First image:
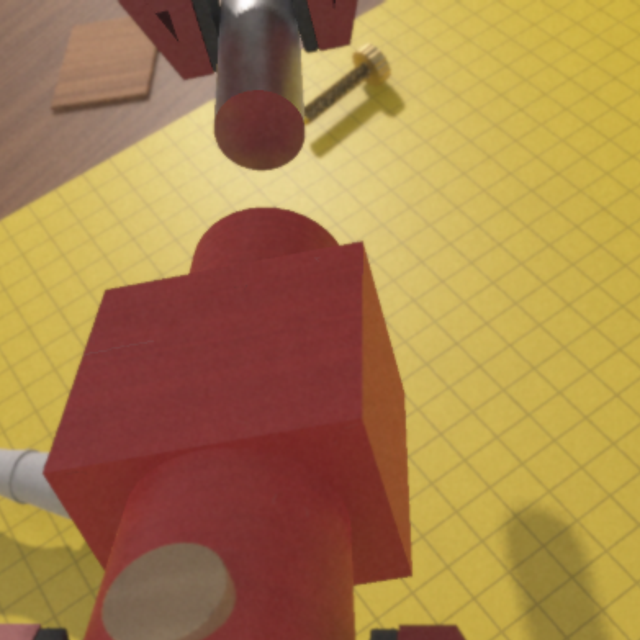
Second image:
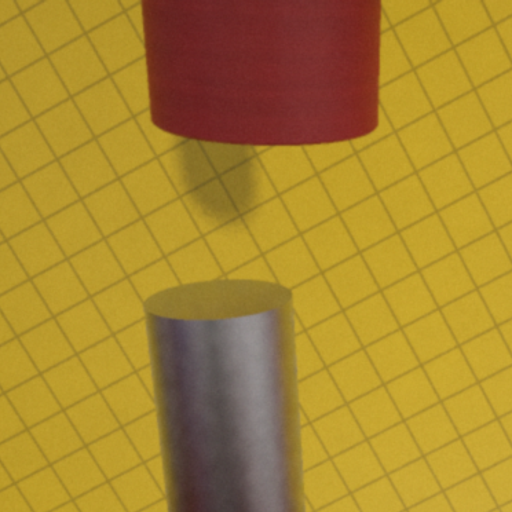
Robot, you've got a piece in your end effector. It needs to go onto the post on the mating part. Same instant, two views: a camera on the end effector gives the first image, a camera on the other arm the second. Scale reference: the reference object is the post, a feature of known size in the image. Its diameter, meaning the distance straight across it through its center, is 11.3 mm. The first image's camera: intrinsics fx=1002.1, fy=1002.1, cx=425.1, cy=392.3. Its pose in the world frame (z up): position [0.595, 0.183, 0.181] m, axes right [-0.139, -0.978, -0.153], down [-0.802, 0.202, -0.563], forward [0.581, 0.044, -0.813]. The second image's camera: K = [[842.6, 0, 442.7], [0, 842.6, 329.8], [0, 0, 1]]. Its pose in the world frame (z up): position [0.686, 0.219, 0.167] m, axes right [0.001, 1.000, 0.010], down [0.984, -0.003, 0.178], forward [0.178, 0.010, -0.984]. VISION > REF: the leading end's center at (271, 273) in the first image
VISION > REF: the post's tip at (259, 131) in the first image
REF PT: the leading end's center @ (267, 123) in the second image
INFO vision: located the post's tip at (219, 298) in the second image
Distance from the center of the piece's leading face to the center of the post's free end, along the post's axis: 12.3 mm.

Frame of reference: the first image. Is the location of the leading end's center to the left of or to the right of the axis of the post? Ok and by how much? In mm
1.3 mm right
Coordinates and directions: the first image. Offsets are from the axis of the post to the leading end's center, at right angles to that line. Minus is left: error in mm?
1.3 mm
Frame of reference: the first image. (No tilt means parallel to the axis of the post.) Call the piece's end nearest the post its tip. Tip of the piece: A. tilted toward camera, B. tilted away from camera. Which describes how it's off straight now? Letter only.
B
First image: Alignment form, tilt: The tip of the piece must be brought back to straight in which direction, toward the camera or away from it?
The tip must be brought back 4° toward the camera.
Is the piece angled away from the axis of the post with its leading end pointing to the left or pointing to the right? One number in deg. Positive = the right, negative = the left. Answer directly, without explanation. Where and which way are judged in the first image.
5
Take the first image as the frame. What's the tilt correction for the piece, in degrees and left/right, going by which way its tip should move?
5° left
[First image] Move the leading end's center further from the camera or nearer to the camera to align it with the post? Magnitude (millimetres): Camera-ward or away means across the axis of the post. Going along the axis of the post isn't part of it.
12.5 mm nearer
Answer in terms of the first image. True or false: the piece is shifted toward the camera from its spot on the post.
False
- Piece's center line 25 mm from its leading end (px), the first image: (254, 407)
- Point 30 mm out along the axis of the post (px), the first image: (260, 286)
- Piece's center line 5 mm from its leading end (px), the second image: (265, 63)
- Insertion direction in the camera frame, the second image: [0.00, 0.95, 0.32]
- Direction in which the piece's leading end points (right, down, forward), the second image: [-0.06, 0.91, 0.41]
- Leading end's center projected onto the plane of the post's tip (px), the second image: (276, 259)
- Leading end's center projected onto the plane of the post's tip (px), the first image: (270, 215)
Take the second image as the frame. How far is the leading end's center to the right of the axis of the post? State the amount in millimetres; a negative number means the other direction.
4.9
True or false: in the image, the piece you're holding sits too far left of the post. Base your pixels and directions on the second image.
False
